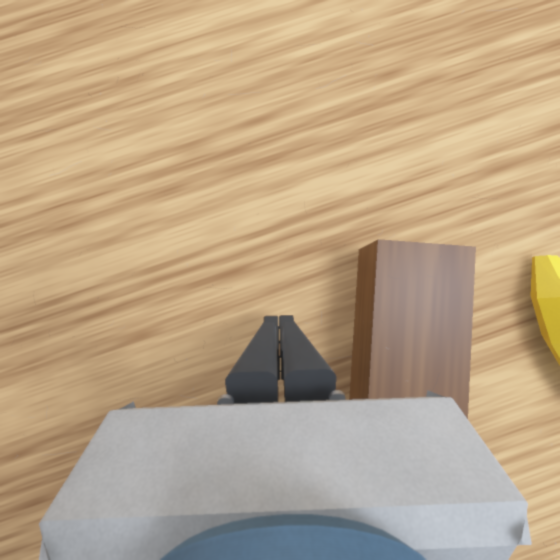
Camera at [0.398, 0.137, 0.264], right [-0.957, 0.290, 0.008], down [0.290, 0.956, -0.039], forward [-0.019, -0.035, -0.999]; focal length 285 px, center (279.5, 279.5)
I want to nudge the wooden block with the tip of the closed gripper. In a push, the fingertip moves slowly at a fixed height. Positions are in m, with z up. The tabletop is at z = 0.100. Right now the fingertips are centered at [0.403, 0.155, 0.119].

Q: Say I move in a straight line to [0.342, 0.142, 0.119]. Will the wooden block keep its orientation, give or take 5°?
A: No

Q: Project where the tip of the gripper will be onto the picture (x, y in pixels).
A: [386, 270]

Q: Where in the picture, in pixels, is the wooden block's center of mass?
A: [406, 336]

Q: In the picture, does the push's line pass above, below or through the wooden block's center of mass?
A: Above it
